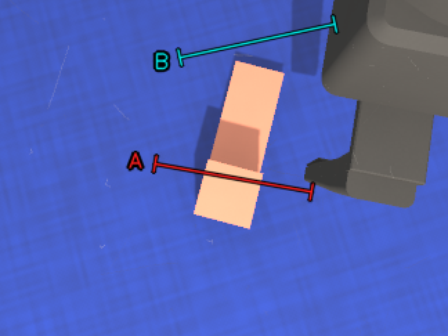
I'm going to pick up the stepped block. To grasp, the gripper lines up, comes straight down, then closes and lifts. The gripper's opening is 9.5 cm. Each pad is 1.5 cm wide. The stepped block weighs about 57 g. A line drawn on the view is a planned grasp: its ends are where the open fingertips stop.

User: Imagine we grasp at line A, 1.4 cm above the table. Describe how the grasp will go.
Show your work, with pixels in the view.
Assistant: Open fingertips: (155, 163) and (311, 191)
Way in: clear.
The fingers overlap it by 3.1 cm from their tips.
Width at the pads: 3.1 cm
Once gripped, the pads press on it head-on.
Weight: about 57 g
Center of mass: (234, 169), 0.4 cm horizontally from the middle of where it's gripped
The pads can hold that.
Answer: It's held firmly, and lifts cleanly.
